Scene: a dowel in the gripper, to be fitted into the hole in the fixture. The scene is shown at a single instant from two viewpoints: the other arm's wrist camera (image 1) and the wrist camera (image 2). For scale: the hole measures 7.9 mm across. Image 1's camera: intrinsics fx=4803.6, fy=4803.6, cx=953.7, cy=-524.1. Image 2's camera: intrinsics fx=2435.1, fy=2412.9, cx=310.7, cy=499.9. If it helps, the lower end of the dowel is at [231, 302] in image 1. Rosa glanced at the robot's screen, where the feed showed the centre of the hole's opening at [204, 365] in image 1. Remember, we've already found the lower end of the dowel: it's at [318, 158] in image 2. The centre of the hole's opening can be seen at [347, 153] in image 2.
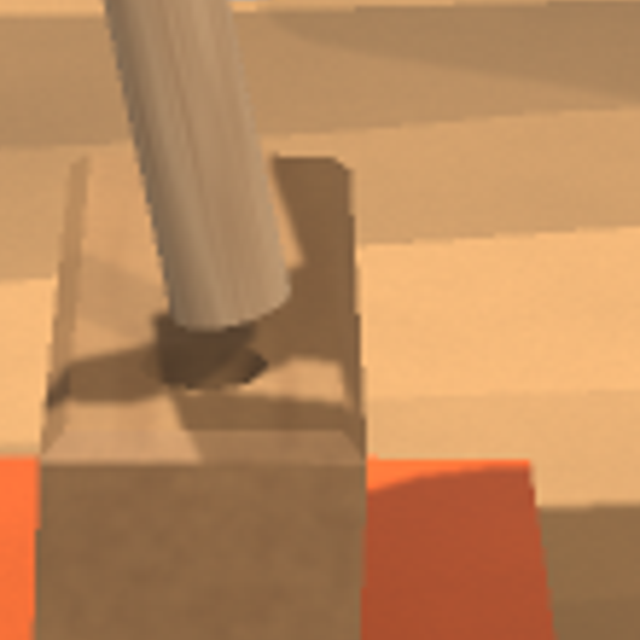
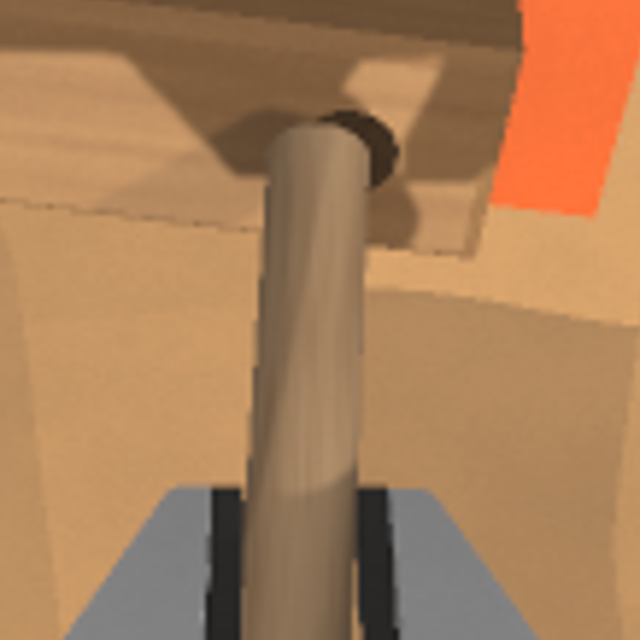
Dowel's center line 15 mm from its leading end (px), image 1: [184, 85]
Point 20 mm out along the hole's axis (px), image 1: [216, 65]
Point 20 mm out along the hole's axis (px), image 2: [346, 316]
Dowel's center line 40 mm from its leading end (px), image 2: [295, 609]
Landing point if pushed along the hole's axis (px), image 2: [318, 133]
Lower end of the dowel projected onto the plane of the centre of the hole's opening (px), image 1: [229, 350]
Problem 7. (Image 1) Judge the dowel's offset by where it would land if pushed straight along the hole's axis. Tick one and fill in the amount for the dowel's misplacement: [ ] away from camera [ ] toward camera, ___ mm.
Away from camera, 2.4 mm
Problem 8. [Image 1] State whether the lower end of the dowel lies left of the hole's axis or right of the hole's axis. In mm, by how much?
Right, 1.5 mm
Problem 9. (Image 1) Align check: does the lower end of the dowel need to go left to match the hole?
Yes
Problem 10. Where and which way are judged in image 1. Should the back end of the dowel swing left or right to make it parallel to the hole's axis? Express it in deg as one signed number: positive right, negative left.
13
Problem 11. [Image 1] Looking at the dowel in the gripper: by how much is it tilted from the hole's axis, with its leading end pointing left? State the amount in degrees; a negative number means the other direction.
-13
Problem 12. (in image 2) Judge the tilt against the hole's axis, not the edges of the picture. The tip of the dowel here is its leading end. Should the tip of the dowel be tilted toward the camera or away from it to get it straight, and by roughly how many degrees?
Away from the camera, 13°
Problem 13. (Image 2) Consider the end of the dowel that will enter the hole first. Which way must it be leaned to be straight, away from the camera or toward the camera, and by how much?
Away from the camera, 13°
